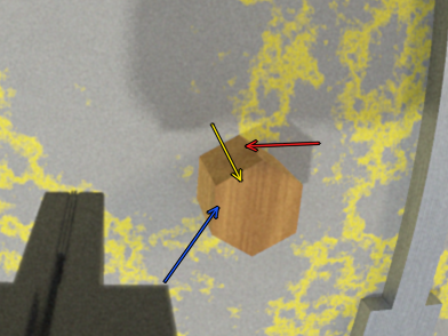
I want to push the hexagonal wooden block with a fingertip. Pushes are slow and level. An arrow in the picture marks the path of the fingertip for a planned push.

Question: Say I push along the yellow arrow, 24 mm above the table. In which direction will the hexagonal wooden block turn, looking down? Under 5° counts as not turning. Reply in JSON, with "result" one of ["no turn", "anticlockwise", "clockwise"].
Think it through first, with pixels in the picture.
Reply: The push goes from [212, 124] to [240, 180].
In the picture, it goes mostly down.
The center of mass is at [245, 192]. Projected to the push's height, it's at [248, 197].
The push's line passes through the center of mass.
Pushing down, through the center of mass, slides it with almost no turn.
Answer: {"result": "no turn"}
